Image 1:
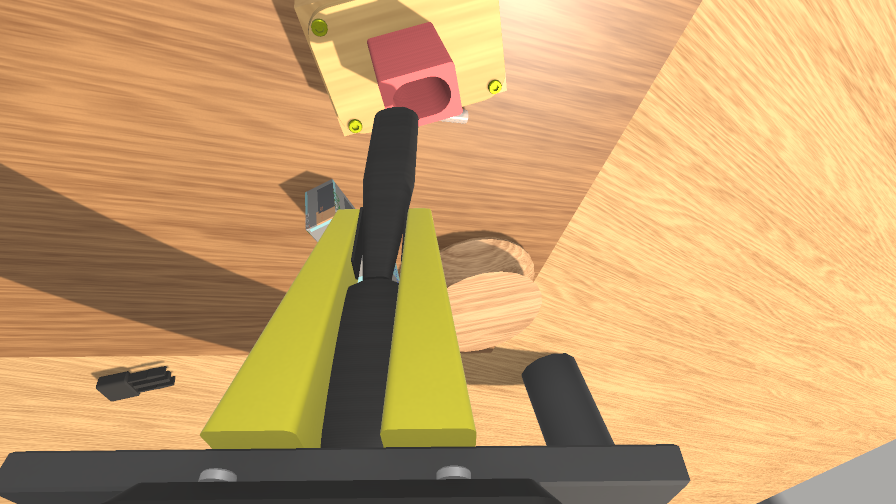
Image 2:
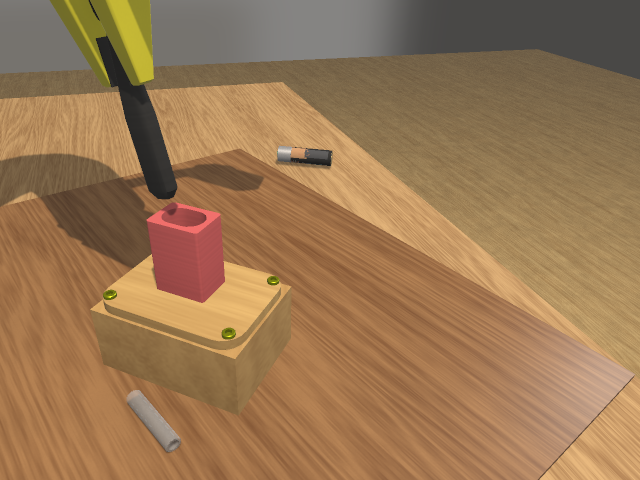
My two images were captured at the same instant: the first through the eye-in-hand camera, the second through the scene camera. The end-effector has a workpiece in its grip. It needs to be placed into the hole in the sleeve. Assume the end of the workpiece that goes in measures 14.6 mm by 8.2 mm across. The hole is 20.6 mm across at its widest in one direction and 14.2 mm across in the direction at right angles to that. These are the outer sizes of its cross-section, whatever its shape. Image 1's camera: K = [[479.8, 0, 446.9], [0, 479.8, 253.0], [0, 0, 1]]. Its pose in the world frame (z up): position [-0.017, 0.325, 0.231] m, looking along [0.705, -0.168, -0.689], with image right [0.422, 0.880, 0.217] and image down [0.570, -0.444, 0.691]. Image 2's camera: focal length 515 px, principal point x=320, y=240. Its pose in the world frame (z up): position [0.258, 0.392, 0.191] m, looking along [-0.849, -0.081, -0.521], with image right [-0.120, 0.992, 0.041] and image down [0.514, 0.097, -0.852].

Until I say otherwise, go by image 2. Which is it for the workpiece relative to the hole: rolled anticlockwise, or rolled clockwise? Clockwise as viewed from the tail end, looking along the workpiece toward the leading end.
Clockwise
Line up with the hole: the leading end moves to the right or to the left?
Right
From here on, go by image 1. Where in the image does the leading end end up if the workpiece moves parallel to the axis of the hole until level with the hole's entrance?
x=394, y=103
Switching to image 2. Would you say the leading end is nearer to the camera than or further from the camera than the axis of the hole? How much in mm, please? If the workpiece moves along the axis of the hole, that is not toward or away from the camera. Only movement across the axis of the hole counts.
Further, 7 mm
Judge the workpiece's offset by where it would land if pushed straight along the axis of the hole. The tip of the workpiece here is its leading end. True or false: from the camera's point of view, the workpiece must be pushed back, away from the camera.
False
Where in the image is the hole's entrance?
x=184, y=217
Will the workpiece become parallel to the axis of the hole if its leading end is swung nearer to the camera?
No
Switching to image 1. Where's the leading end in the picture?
x=397, y=113
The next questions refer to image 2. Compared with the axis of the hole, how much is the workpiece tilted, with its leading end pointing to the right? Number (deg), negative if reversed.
9
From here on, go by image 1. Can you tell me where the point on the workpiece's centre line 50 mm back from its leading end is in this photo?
x=384, y=215
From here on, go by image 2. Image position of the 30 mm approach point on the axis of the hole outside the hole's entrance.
x=177, y=153
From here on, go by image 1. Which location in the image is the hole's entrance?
x=422, y=98
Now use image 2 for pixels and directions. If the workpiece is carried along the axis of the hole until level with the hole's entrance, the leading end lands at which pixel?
x=167, y=211
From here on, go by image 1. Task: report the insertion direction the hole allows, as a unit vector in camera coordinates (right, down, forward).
[-0.22, -0.69, 0.69]
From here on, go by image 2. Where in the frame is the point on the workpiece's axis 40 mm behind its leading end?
x=137, y=107
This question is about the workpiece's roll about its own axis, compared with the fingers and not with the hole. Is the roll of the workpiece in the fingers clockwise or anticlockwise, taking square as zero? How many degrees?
Anticlockwise, 2°
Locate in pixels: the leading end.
x=165, y=197
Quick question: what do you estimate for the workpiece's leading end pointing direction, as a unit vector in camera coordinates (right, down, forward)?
[0.16, 0.88, 0.44]
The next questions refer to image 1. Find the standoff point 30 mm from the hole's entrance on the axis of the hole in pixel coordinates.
x=440, y=145
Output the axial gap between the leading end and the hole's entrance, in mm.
7 mm
